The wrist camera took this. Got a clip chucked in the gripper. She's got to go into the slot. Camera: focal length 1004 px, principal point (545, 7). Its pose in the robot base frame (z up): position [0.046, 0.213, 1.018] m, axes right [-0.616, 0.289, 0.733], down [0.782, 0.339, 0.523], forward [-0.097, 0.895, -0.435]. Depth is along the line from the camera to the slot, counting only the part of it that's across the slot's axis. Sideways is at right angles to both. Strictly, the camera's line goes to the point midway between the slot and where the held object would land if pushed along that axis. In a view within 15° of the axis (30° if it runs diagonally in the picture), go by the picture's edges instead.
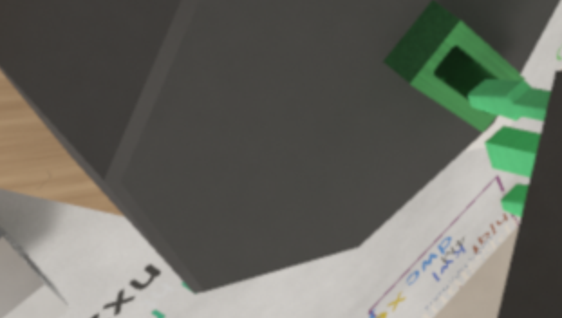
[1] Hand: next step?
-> Tilt the clip's back end 20° toward the bottom of the picture and 19° away from the viewer, pivoting on its leading end. Twist it 36° anticlockwise, as seen from its back end. Move the clip 7 mm toward the top of the picture and 3 mm away from the viewer. Then push it straight in.
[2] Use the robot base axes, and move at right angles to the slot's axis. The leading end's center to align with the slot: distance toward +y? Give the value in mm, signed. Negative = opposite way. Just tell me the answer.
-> +3
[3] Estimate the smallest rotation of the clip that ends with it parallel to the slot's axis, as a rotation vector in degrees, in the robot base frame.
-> [-18, 21, 0]
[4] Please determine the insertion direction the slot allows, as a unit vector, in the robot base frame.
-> [0.00, 0.00, -1.00]
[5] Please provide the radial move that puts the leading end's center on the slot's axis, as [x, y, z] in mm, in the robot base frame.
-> [-6.8, 3.1, 0.0]
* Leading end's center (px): (495, 146)
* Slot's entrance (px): (473, 81)
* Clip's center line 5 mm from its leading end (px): (516, 151)
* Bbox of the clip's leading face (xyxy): [467, 78, 521, 212]
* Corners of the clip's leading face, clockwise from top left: (467, 94), (487, 78), (521, 194), (503, 212)
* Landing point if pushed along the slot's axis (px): (445, 104)
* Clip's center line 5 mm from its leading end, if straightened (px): (515, 162)
